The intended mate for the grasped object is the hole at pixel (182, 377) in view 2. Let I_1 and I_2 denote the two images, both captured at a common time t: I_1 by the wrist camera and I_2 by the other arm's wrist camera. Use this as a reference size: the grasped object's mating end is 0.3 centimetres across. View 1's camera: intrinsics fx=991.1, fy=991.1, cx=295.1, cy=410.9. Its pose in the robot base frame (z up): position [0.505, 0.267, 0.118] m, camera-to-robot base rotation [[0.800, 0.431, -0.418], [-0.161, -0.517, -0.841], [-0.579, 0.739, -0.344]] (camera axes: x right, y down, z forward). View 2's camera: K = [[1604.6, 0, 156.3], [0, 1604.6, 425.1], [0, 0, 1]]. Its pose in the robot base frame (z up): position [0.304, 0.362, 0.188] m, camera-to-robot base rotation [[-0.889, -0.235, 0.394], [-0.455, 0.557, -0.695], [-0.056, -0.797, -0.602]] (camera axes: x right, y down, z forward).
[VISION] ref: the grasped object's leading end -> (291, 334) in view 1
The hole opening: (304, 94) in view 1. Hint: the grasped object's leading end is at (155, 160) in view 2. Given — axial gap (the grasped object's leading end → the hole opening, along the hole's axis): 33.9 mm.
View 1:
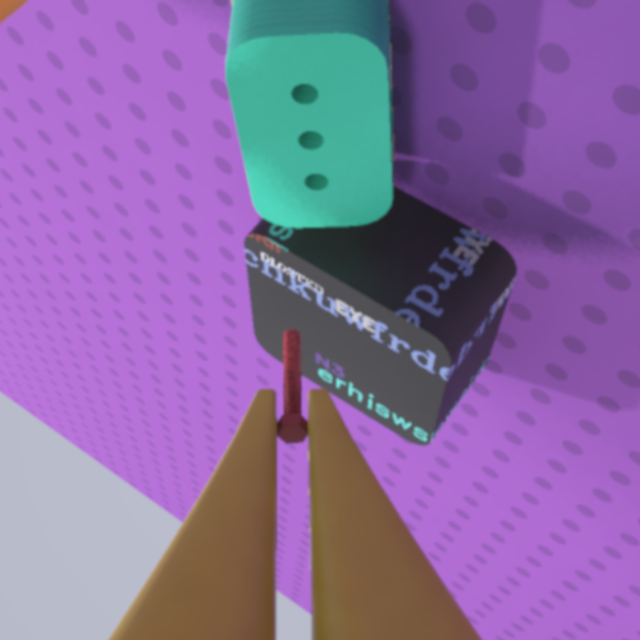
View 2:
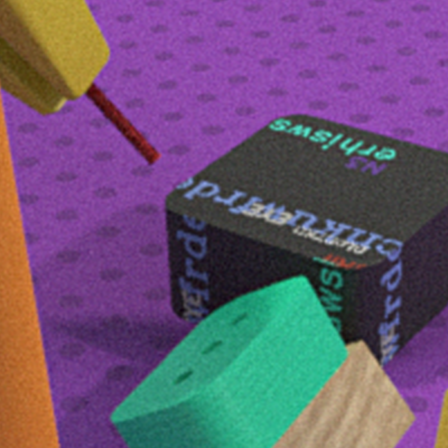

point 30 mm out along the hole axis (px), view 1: (295, 236)
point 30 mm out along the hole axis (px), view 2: (95, 235)
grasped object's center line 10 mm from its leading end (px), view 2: (118, 119)
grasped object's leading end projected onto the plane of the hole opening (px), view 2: (248, 316)
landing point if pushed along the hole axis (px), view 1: (301, 181)

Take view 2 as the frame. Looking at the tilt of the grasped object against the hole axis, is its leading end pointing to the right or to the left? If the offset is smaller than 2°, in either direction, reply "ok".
right

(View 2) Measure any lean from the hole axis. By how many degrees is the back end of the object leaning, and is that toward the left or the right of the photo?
12°, toward the left.

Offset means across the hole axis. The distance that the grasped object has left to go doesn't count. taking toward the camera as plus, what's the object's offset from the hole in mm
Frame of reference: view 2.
-13.4 mm

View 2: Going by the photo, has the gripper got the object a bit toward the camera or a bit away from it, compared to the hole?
A bit away from the camera, 13.4 mm.

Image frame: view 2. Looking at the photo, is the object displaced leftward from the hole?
No

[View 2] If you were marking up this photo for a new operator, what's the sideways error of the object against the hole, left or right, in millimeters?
Right, 16.0 mm

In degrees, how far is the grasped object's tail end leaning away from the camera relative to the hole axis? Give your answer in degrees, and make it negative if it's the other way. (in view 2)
-6

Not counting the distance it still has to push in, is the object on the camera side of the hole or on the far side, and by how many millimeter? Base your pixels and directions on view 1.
On the far side, 20.9 mm.

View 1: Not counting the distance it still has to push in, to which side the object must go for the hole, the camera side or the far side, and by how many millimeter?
To the camera side, 20.9 mm.
